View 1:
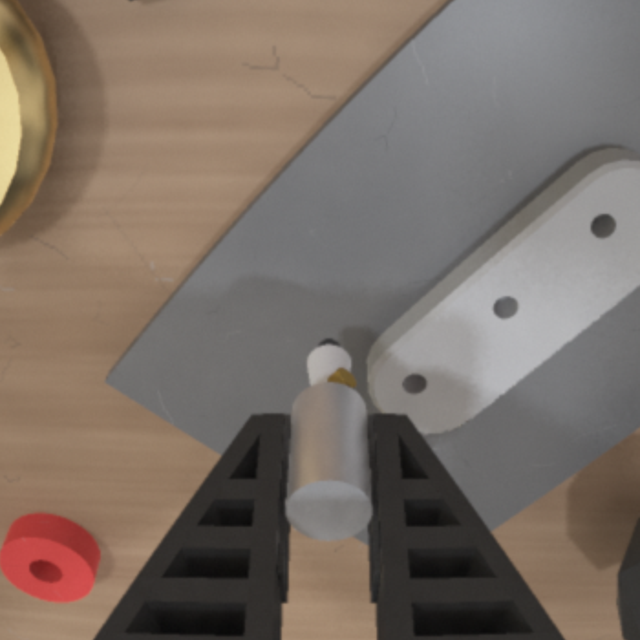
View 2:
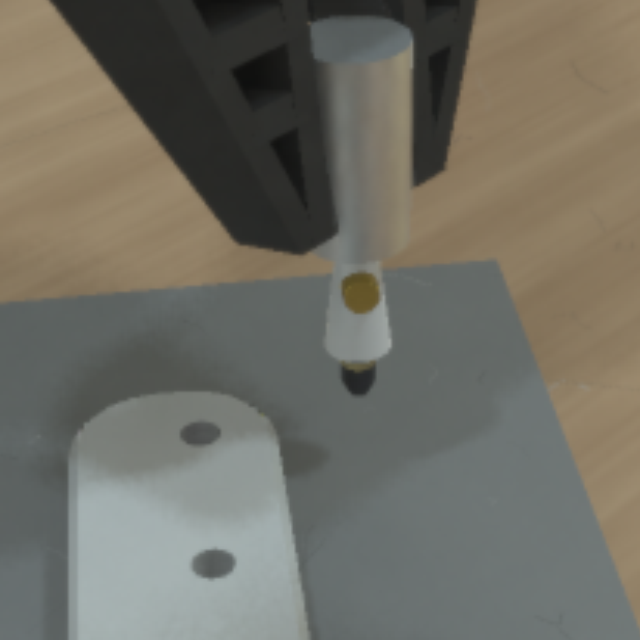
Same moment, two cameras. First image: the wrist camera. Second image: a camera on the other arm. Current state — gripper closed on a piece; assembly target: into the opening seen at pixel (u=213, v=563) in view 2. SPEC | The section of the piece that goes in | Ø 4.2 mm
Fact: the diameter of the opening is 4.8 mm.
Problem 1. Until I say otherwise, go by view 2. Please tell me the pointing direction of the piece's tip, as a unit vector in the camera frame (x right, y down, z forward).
[0.03, 0.74, 0.68]

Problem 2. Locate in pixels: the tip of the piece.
[358, 390]

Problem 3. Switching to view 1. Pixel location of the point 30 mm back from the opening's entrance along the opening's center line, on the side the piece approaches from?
[543, 408]

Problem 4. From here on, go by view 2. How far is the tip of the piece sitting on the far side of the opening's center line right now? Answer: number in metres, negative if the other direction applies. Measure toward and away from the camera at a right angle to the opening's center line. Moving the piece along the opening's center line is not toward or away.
0.0278

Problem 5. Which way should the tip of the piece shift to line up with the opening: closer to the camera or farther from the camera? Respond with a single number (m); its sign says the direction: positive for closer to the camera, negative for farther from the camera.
0.0278

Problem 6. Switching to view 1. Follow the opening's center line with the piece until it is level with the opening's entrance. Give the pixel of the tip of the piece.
[329, 338]

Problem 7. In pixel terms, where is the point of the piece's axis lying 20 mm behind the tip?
[329, 410]

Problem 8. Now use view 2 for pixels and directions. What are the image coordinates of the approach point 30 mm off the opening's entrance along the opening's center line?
[189, 320]

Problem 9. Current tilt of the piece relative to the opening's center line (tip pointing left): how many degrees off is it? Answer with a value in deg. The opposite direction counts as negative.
0

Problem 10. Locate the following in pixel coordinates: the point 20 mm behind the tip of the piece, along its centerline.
[356, 239]

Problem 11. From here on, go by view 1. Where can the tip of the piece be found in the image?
[329, 343]

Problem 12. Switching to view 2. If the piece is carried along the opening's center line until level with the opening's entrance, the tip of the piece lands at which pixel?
[358, 402]

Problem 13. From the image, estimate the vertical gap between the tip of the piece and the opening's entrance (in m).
0.0017

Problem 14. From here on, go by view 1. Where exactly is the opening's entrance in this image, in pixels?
[505, 307]
